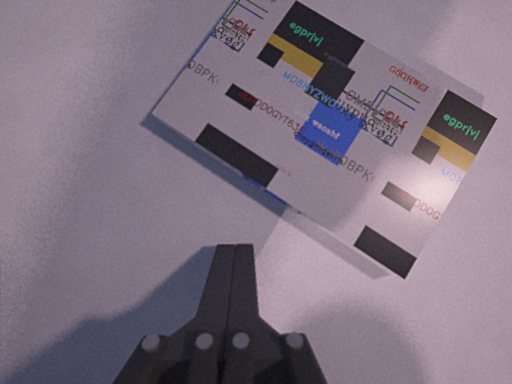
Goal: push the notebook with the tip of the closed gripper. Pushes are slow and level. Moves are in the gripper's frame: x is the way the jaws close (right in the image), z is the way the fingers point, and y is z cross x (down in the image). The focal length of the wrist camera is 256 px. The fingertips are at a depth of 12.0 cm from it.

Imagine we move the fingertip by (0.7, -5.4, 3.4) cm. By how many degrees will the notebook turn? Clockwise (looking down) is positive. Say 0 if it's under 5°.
21

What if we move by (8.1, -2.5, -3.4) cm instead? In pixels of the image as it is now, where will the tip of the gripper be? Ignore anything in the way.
(485, 257)

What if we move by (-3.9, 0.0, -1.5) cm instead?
(139, 281)

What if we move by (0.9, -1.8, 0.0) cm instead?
(254, 223)
